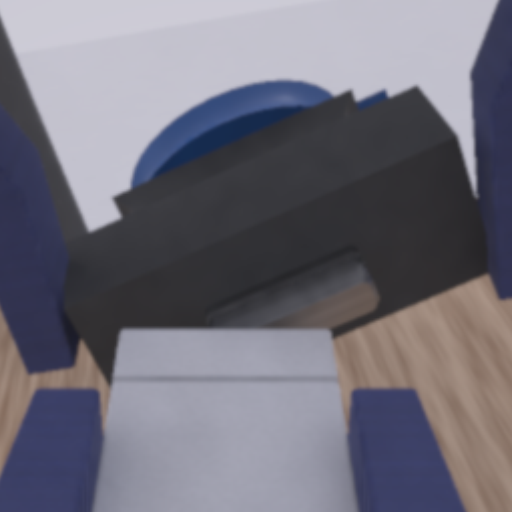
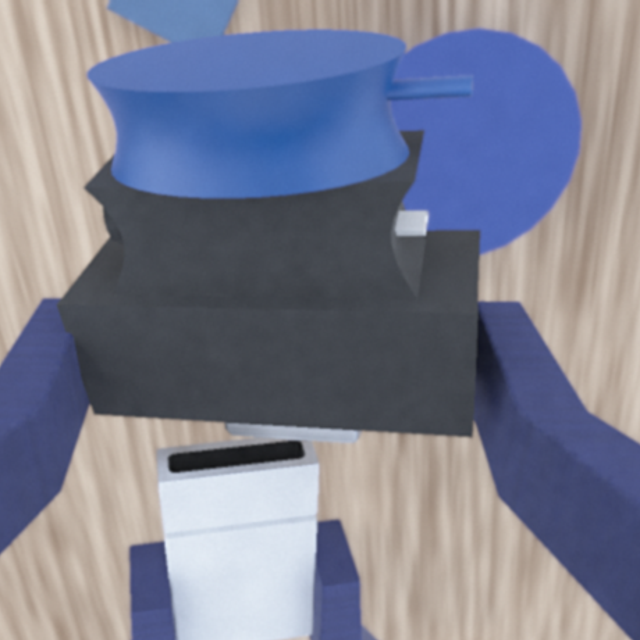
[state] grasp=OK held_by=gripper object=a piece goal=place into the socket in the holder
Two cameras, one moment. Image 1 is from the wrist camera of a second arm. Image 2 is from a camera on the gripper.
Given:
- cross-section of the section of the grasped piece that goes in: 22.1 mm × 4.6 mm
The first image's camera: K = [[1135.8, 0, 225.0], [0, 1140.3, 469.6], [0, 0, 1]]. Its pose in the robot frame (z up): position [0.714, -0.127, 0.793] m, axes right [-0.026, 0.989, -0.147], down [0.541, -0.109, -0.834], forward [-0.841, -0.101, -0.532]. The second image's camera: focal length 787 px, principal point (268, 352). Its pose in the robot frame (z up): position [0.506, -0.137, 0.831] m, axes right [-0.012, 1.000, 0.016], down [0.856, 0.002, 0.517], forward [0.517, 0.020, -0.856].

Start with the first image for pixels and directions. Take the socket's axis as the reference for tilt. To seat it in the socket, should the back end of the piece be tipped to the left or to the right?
right
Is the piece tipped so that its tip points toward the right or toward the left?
Its tip points toward the right.
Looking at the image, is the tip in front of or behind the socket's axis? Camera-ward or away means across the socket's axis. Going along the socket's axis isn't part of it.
In front
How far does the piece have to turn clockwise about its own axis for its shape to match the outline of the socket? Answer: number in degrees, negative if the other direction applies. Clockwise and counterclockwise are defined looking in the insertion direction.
-23
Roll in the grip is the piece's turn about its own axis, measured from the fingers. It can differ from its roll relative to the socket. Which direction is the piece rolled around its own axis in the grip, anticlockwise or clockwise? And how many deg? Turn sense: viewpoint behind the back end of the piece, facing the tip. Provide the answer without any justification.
12° clockwise
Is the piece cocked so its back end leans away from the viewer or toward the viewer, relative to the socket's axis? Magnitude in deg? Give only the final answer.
2° toward
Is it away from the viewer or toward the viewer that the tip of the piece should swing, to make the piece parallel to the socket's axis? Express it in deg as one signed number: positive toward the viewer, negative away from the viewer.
2
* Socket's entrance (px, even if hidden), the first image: (225, 359)
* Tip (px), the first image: (297, 326)
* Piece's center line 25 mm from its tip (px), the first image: (267, 242)
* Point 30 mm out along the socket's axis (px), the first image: (225, 258)
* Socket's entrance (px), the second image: (236, 456)
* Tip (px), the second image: (293, 430)
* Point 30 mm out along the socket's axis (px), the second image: (230, 296)
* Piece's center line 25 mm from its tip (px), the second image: (275, 299)
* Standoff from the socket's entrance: 6 mm
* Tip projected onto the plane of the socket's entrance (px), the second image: (293, 456)
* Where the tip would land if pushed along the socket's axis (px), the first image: (299, 347)
